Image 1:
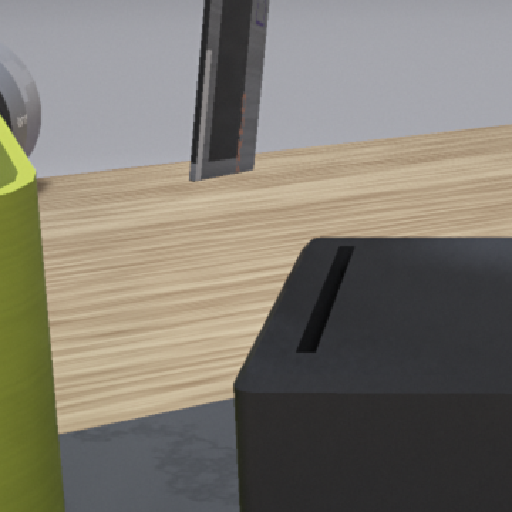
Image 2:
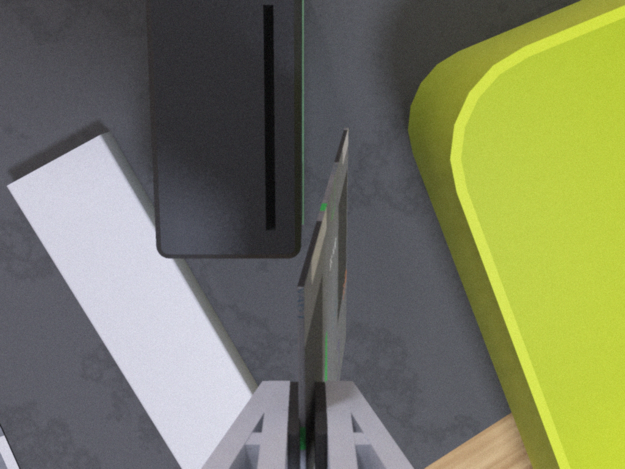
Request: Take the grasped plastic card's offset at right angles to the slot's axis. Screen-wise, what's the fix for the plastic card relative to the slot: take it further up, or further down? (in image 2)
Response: Take it further up on the screen.

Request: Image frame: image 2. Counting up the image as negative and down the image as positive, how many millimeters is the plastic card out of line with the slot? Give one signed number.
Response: +27 mm

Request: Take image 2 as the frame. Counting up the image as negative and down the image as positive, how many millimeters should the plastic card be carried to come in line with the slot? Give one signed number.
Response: -27 mm

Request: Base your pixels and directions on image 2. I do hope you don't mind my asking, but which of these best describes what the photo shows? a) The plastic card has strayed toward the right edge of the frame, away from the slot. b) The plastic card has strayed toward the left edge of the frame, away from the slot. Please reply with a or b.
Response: a

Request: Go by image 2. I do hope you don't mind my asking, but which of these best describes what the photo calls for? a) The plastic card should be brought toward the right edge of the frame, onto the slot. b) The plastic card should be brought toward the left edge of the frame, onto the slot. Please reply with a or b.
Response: b

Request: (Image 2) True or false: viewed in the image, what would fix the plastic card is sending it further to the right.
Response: False

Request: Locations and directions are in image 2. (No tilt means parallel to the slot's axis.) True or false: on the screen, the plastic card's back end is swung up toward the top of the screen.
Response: False

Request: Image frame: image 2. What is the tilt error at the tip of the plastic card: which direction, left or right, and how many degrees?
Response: Right, 7°

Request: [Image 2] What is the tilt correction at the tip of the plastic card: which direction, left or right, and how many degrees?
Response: Left, 7°
